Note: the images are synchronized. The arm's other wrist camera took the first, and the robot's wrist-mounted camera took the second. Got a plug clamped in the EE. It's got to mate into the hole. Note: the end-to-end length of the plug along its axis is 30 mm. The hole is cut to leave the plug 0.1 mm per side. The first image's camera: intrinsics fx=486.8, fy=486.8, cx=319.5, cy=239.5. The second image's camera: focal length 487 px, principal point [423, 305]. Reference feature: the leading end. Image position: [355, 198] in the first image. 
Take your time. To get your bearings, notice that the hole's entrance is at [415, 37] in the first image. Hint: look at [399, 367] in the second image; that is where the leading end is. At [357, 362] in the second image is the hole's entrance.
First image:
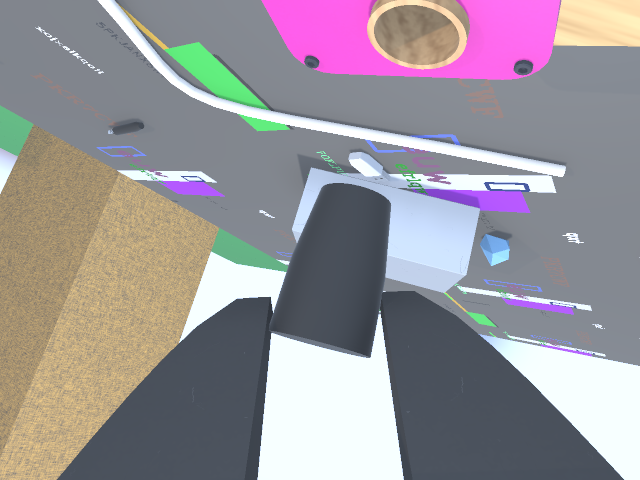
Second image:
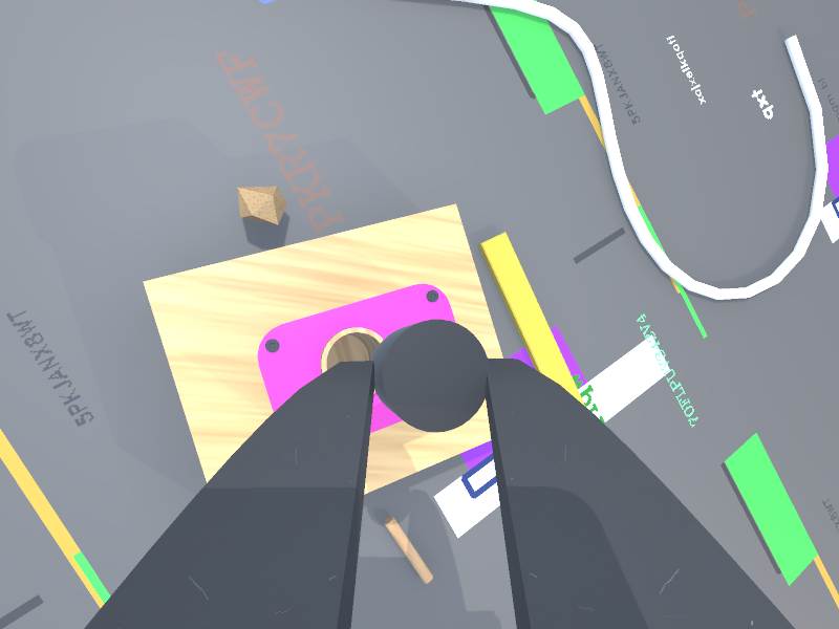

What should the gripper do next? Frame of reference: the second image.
Move the plug 3.2 mm left. Then push it straight in.
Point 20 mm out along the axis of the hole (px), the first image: [394, 114]
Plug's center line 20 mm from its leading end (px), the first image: [331, 292]
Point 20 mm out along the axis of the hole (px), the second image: [369, 365]
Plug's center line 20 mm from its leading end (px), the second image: [422, 372]
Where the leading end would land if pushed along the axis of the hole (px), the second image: [367, 361]
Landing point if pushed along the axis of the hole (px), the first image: [401, 34]
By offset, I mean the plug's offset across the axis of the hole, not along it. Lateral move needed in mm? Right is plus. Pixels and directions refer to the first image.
3.2 mm
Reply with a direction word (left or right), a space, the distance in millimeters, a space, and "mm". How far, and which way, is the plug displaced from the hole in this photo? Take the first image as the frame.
left 3.2 mm
